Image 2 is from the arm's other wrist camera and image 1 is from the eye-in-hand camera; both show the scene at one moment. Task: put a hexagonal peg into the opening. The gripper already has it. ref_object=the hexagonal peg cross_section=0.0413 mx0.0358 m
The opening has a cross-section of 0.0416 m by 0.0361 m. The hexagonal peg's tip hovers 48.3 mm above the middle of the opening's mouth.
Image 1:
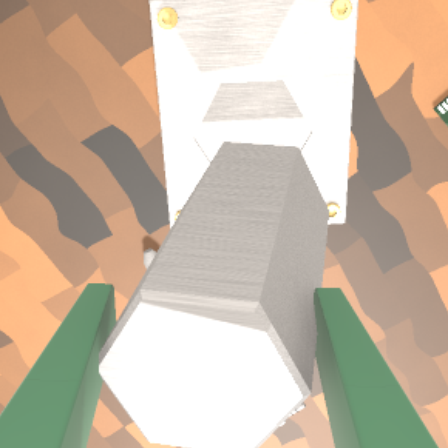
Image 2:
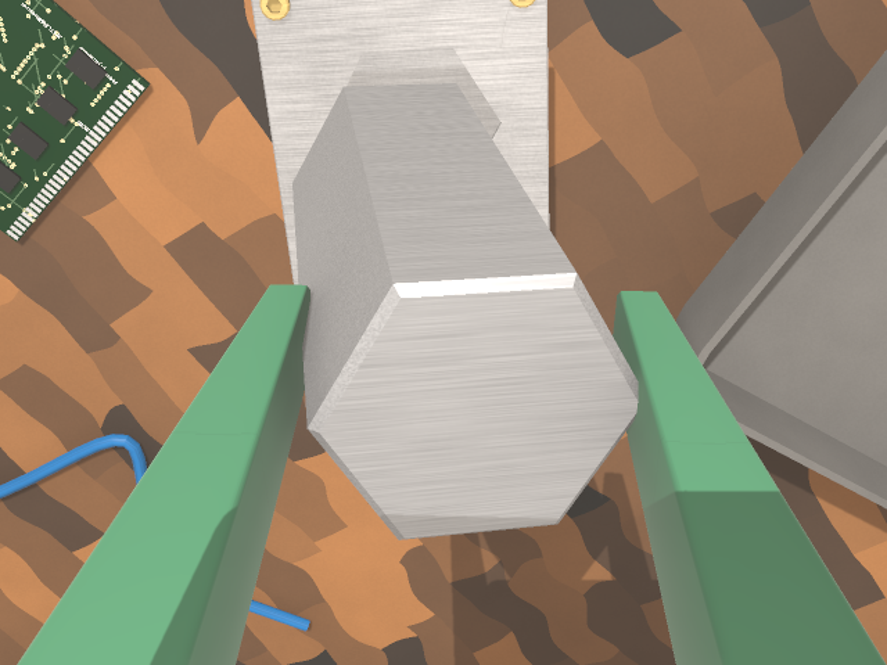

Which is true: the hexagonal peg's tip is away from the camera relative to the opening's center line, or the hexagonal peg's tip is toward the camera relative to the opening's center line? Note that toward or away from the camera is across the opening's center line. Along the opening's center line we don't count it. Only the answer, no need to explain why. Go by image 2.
Toward
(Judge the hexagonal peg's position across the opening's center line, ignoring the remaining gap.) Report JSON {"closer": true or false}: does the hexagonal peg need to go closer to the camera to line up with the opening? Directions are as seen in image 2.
{"closer": false}
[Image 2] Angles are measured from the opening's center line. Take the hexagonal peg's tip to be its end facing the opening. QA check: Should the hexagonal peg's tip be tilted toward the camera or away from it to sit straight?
The tip should be tilted 3° toward the camera.
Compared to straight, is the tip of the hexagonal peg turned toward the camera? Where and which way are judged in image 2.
No
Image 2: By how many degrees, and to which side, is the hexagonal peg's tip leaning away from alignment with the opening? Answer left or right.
10 degrees, left
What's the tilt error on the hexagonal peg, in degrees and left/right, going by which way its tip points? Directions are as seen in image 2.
10° left
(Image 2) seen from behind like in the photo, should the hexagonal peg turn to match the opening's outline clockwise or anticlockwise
anticlockwise
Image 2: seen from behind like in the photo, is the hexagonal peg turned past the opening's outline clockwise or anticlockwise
clockwise
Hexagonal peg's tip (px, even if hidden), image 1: (258, 203)
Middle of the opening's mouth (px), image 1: (252, 135)
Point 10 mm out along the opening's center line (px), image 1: (254, 143)
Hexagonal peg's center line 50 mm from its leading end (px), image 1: (229, 287)
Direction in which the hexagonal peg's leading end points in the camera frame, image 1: [0.19, -0.53, 0.83]
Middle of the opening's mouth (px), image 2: (413, 127)
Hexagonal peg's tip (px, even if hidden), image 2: (401, 176)
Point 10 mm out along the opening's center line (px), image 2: (411, 140)
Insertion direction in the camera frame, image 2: [0.01, -0.50, 0.87]
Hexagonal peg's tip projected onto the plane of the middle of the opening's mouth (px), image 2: (414, 101)
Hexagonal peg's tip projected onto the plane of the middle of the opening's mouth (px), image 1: (251, 152)
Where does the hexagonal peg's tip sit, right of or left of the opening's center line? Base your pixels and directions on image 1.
Left
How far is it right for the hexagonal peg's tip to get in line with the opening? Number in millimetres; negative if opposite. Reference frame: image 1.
1.4
